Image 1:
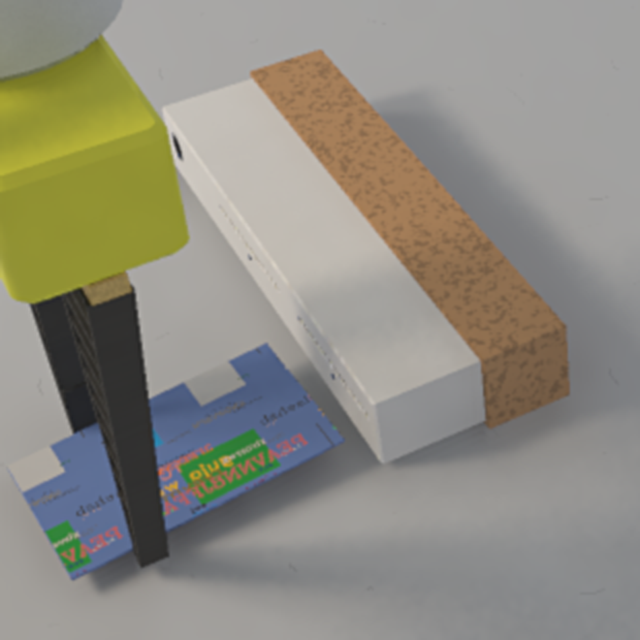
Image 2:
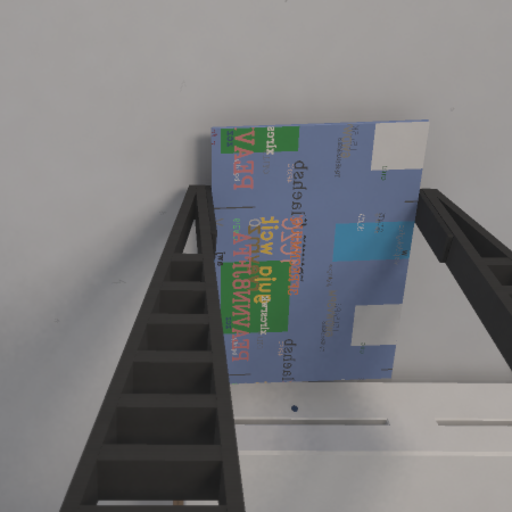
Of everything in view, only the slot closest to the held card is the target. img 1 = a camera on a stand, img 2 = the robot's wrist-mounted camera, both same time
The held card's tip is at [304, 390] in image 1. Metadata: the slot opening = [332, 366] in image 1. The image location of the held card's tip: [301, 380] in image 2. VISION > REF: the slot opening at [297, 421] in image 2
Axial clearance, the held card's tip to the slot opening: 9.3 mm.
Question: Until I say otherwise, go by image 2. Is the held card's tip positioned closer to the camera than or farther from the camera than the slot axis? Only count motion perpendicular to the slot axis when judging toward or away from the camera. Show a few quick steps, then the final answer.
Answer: Image 2: leading end at [301, 380], slot at [297, 421]
Image 1: leading end at [304, 390], slot at [332, 366]
Let g be the gap along the axis, d the offset away from image 2's camera, and s the offset to the right in image 2
s ≈ -0.8 mm
In image 2 it looks 11.1 mm out along the axis: 0.62 g + 0.79 d = 11.1
In image 1 it looks 10.4 mm out along the axis: 0.97 g + 0.2 d + 0.1 s = 10.4
Solving: g = 9.4 mm, d = 6.6 mm
Answer: farther
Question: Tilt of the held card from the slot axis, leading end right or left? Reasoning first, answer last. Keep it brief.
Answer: Leading end at [301, 380]
50 mm back along its center line: [311, 244]
If it were straight, that would be at [325, 249]
The difference has a component of 14.4 px left
At about 3.87 px/mm, that's 14.4 / 3.87 = 3.7 mm
Its rear end leans asin(3.7 / 50) = 4° that way, so its leading end points right
Answer: right
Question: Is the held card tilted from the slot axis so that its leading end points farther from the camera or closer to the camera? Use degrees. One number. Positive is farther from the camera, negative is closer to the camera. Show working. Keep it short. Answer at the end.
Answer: Leading end at [301, 380]
50 mm back along its center line: [311, 244]
If it were straight, that would be at [325, 249]
The difference has a component of 3.0 px farther from the camera
At about 2.3 px/mm, that's 3.0 / 2.3 = 1.3 mm
Its rear end leans asin(1.3 / 50) = 1° that way, so its leading end points closer to the camera
Answer: -1
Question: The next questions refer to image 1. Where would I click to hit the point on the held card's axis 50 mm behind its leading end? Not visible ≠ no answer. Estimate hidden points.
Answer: [154, 464]
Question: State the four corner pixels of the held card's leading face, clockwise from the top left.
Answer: [268, 344], [342, 436], [343, 438], [269, 346]
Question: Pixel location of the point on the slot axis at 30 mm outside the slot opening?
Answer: [240, 402]
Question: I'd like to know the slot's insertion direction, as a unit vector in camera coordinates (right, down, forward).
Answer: [0.85, -0.31, 0.43]
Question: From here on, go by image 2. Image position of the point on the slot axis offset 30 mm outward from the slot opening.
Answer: [310, 348]
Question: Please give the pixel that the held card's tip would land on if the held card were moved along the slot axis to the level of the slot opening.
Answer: [297, 401]
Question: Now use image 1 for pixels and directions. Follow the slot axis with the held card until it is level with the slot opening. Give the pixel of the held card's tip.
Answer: [332, 379]
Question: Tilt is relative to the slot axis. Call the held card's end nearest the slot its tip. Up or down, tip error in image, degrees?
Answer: Up 4°
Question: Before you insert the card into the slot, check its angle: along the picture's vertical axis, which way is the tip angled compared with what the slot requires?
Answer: Up
